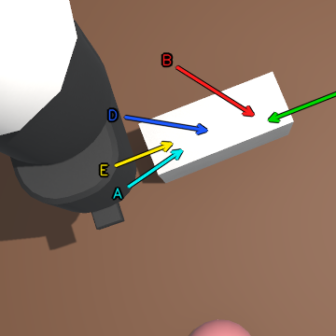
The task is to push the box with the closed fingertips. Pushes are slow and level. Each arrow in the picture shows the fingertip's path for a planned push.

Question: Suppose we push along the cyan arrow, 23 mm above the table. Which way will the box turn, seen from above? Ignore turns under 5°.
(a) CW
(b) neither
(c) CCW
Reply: b
